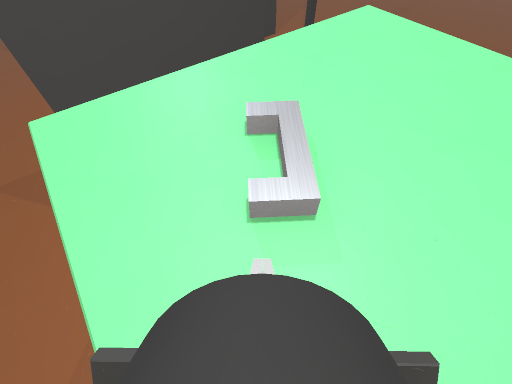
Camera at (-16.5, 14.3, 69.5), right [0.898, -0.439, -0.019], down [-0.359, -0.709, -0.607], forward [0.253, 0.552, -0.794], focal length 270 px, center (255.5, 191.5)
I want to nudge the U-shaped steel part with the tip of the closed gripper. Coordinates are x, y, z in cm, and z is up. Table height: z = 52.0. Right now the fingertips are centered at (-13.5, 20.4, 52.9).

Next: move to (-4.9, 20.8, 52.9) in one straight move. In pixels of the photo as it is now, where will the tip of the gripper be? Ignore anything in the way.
(364, 209)

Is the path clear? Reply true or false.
true

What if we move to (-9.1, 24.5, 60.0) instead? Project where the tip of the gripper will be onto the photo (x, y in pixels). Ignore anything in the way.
(298, 117)

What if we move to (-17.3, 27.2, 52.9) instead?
(175, 207)

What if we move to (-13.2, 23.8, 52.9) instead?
(244, 221)

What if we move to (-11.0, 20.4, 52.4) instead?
(295, 251)

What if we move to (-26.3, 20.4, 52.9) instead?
(42, 370)

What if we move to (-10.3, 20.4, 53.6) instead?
(306, 239)
